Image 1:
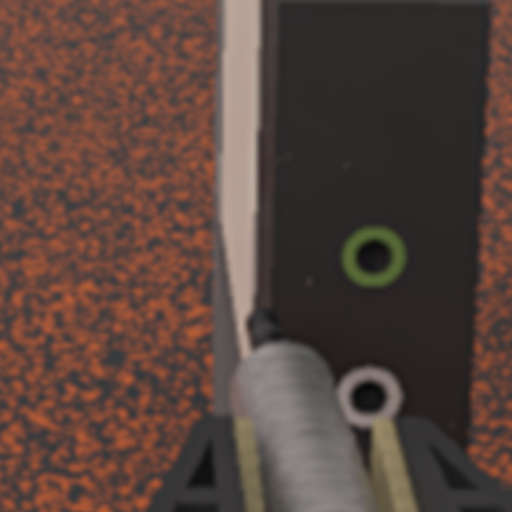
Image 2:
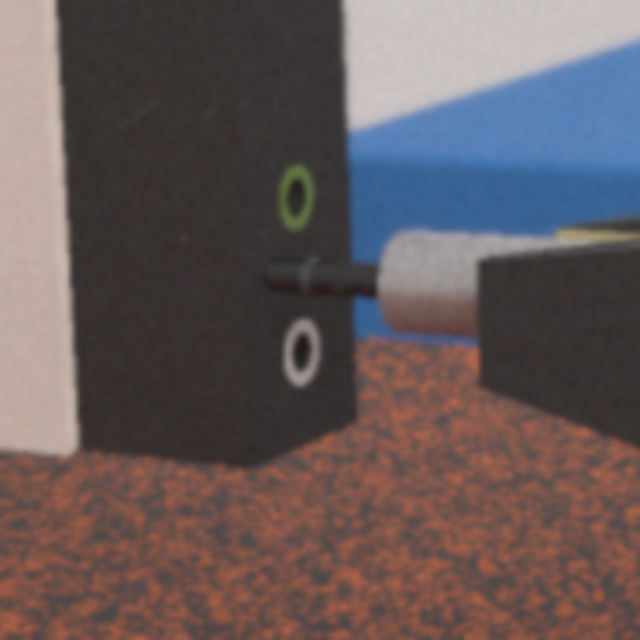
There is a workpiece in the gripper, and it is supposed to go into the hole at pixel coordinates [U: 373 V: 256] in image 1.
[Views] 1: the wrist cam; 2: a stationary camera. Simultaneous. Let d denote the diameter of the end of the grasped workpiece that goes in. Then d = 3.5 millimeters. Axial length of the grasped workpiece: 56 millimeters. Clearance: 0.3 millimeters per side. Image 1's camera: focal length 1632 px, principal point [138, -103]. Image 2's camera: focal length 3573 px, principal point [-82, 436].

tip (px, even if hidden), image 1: [261, 321]
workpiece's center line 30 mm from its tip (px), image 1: [310, 486]
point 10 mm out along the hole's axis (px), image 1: [389, 300]
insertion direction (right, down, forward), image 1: [-0.01, -0.20, 0.98]
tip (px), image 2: [269, 274]
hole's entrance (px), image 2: [296, 197]
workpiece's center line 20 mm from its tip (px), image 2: [459, 285]
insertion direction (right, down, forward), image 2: [-0.80, -0.09, 0.59]
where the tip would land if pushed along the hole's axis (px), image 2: [236, 272]
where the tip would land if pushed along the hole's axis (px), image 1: [258, 304]
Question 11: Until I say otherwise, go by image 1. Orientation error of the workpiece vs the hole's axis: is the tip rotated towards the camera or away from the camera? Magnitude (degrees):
towards, 0.8°
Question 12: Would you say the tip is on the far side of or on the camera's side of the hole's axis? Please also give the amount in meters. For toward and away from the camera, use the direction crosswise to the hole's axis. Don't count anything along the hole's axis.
far side, 0.002 m
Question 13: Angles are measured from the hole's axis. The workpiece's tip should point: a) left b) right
b
